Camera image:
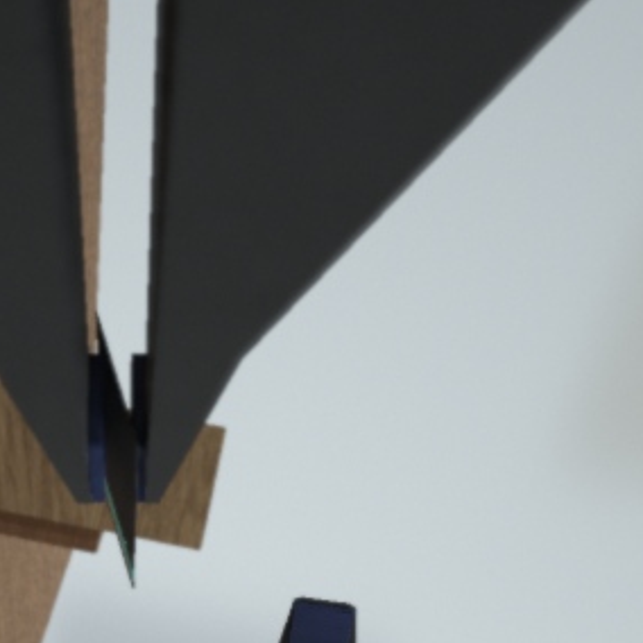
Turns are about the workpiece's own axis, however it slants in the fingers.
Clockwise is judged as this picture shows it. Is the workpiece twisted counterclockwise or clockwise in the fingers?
counterclockwise

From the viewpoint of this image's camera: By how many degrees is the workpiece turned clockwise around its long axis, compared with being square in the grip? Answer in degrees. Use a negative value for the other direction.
-16

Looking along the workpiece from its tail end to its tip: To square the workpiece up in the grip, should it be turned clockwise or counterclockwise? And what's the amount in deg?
16° clockwise
